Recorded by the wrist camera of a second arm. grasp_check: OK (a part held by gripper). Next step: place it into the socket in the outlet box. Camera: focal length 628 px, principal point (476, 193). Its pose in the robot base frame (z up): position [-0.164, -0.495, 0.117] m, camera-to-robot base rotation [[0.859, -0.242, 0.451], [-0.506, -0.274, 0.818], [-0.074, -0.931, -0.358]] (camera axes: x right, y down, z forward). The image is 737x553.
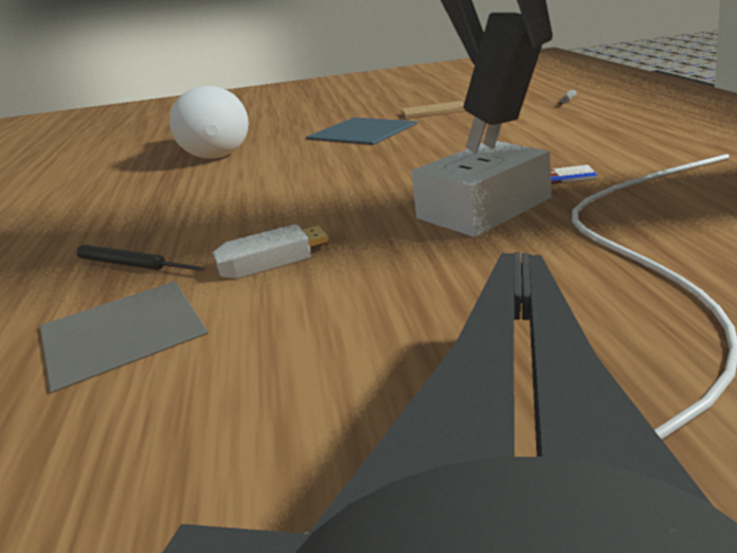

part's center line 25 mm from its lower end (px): (495, 99)

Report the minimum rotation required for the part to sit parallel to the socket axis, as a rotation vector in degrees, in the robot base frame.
[-16, -13, 0]
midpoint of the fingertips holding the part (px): (512, 54)
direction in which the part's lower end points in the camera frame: [-0.27, 0.85, 0.46]

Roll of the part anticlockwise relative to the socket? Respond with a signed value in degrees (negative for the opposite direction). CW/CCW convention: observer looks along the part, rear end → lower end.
3

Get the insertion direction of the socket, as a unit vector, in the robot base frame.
[0.00, 0.00, -1.00]

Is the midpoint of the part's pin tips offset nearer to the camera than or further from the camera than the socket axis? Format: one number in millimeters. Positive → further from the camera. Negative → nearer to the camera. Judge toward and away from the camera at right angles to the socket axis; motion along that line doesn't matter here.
-1
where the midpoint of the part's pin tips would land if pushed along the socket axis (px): (481, 163)

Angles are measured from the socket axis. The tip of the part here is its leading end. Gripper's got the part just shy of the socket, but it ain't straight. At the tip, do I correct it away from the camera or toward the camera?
Toward

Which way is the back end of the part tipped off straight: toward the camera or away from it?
The back end is tipped toward the camera.
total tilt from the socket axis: 21°
